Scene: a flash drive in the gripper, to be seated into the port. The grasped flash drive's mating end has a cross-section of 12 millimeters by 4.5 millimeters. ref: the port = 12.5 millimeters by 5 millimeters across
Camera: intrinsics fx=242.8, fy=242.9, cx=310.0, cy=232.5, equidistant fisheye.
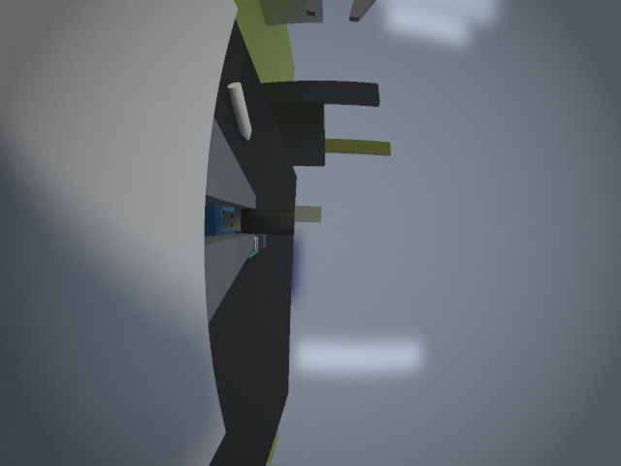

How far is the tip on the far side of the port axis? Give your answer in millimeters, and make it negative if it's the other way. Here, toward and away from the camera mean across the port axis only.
-5.3
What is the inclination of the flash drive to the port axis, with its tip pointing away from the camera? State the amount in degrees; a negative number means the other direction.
-5
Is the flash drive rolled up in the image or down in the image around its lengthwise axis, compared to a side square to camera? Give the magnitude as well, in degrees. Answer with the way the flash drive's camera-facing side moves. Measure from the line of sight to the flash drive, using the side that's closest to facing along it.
0°
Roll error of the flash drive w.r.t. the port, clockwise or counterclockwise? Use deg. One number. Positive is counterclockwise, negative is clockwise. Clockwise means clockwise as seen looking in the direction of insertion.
-7
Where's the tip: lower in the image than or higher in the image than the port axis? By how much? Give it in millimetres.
0.6 mm lower
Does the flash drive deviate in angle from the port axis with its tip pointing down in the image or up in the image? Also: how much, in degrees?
0°
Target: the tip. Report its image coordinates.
(224, 220)
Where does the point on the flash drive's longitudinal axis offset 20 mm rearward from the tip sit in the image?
(255, 221)
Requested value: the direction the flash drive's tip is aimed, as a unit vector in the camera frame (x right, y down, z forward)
[-1.00, -0.02, -0.01]
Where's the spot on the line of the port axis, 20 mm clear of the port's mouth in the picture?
(253, 220)
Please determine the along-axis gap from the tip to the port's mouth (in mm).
2.7
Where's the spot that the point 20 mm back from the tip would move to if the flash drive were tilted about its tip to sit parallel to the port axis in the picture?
(254, 221)
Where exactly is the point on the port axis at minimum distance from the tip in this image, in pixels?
(227, 219)
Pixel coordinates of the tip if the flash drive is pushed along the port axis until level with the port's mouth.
(220, 220)
